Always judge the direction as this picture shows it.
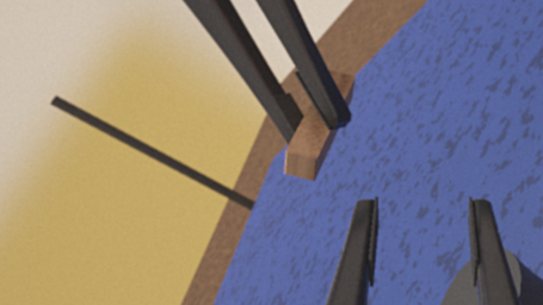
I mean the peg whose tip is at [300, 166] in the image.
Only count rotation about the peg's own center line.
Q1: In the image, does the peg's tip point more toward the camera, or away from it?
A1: toward
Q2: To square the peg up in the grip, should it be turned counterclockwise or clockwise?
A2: clockwise
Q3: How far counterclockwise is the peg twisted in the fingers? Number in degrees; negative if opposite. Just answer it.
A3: 31
